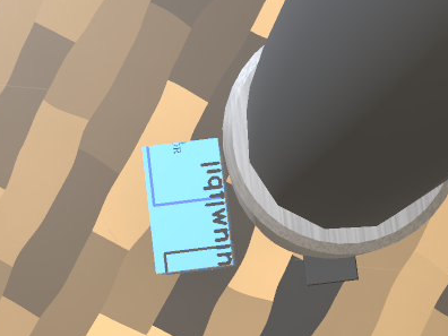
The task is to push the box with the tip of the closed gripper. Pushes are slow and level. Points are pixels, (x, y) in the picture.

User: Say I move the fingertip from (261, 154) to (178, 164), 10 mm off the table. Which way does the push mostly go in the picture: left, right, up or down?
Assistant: left

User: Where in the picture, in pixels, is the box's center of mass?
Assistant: (191, 210)

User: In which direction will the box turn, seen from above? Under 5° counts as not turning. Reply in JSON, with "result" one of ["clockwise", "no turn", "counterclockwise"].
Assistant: {"result": "counterclockwise"}
